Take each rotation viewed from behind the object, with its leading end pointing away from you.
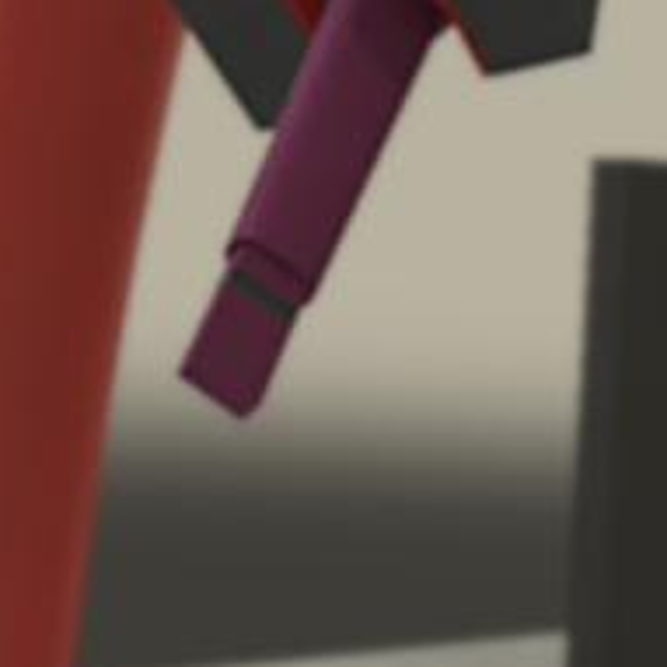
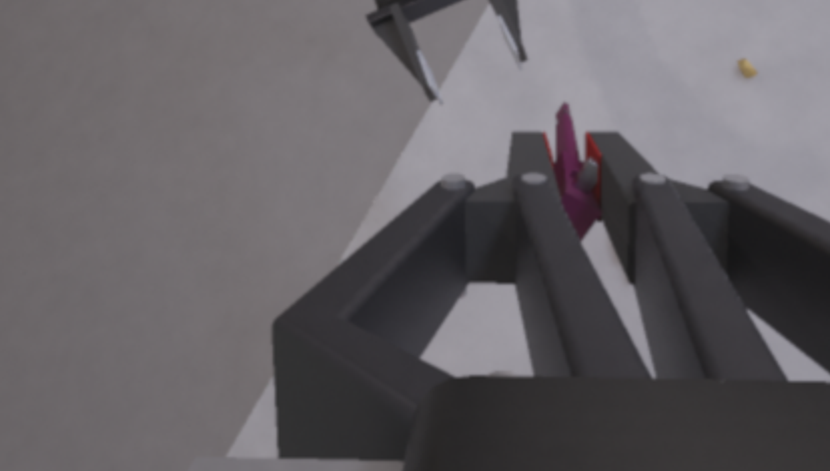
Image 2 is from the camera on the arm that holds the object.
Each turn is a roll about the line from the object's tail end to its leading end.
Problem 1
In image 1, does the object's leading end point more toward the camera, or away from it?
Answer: toward
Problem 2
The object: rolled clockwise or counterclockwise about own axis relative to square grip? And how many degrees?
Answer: clockwise, 29.9°
